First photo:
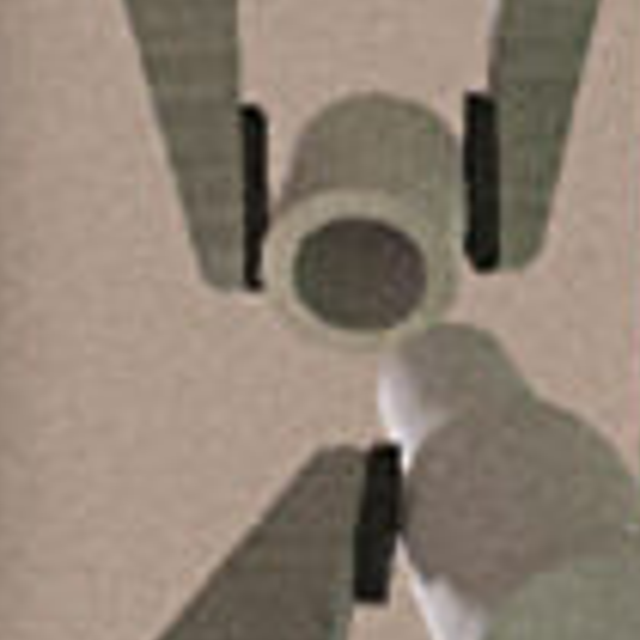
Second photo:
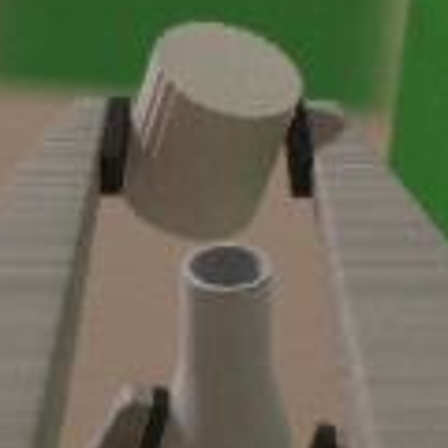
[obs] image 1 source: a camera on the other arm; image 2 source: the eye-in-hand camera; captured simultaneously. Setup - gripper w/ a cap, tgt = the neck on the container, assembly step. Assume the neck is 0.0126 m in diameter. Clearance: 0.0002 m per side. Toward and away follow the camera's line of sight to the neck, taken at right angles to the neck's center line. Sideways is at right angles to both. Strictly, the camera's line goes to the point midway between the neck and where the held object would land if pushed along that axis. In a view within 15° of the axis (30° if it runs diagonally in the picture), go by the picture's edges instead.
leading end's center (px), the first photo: (359, 275)
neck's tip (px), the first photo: (447, 387)
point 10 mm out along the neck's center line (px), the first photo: (425, 347)
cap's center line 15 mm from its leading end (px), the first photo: (374, 196)
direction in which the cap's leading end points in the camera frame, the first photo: [-0.04, 0.47, -0.88]
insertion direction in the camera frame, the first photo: [0.23, 0.26, -0.94]
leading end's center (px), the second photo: (187, 188)
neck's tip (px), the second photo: (226, 265)
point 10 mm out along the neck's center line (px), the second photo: (227, 199)
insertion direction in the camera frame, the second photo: [-0.01, 0.97, 0.26]
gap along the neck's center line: 15 mm
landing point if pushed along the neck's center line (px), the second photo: (186, 290)
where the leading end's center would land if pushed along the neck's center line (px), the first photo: (386, 330)
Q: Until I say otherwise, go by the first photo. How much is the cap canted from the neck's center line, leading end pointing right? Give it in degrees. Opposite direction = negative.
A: -19
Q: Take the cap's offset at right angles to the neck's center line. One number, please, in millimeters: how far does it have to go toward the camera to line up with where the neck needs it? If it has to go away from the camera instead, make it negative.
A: -8 mm
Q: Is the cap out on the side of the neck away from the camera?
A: No
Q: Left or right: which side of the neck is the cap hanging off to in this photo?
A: left
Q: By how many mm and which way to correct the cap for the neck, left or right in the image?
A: 2 mm right
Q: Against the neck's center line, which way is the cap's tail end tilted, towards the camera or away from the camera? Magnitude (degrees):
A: towards, 5 deg
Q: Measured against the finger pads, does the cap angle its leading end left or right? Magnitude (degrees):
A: left, 15 deg
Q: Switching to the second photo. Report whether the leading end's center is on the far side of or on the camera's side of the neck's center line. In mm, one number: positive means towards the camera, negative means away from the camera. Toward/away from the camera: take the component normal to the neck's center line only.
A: 6
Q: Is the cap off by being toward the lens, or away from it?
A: Toward the lens, 6 mm.
